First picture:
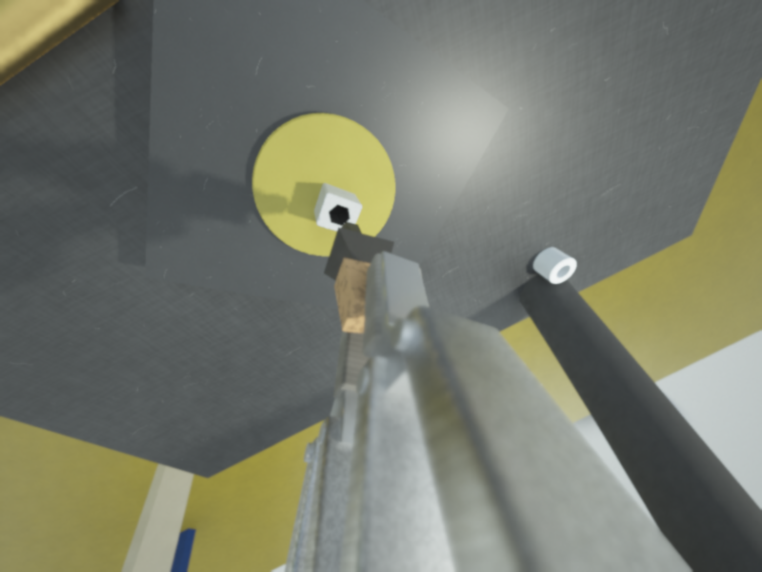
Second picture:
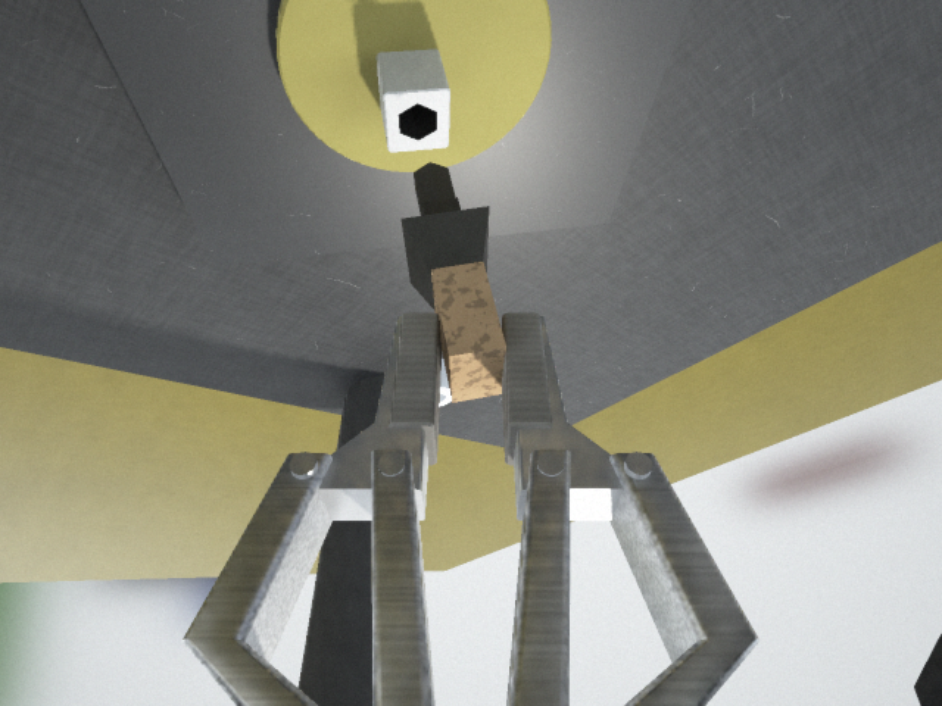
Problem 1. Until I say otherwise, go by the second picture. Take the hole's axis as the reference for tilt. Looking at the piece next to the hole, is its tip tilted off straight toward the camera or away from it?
Its tip is tilted off away from the camera.
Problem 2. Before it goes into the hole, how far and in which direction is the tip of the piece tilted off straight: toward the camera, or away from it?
1.6° away from the camera
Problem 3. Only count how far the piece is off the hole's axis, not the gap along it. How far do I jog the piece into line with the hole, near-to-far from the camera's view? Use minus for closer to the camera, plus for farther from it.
-1.7 mm
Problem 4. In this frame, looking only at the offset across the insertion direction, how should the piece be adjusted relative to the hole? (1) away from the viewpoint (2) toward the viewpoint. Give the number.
2
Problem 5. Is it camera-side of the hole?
No.
